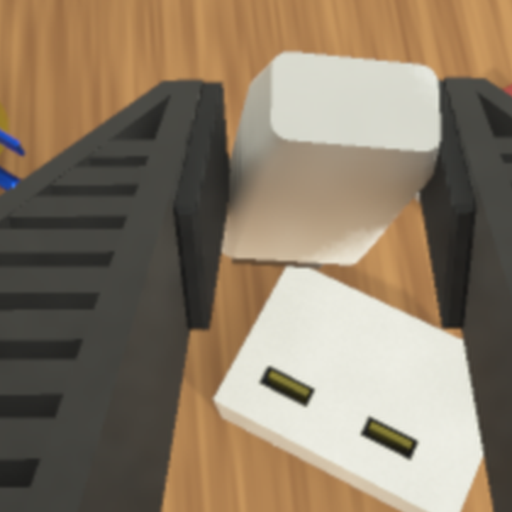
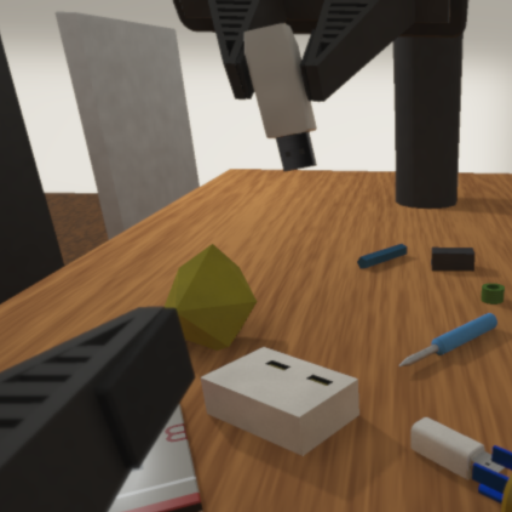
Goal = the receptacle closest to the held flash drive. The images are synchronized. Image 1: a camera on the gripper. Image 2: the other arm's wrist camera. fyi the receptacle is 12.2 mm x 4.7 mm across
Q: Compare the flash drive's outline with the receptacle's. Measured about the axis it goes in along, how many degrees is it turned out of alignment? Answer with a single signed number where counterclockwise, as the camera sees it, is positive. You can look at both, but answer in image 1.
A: +27 degrees
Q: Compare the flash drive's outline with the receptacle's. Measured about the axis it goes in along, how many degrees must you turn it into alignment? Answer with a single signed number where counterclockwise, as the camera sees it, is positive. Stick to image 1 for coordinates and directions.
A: -27 degrees
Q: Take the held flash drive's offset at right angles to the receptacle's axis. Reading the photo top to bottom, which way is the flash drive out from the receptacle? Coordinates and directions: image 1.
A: Toward the bottom
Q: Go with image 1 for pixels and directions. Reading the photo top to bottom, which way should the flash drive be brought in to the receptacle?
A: Toward the top
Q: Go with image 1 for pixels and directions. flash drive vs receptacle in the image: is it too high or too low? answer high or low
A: low
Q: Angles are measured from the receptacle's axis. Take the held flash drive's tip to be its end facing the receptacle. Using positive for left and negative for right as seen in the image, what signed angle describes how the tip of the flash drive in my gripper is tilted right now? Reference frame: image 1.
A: 12°
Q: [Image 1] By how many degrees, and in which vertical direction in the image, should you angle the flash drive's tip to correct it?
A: 5° down
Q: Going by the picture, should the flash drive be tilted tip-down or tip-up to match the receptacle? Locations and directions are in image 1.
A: tip-down
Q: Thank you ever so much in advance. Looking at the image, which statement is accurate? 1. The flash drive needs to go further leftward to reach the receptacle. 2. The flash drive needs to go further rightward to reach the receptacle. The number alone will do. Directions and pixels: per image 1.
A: 1
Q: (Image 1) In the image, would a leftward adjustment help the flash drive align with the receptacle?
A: Yes
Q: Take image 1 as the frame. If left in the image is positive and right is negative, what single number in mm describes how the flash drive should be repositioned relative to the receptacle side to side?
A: +2 mm
